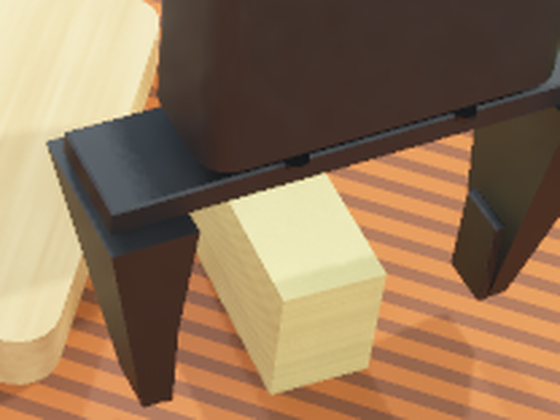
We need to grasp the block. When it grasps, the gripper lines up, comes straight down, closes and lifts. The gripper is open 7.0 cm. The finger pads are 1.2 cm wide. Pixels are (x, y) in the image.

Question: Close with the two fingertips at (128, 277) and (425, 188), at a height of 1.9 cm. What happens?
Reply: It's held firmly, and lifts cleanly.
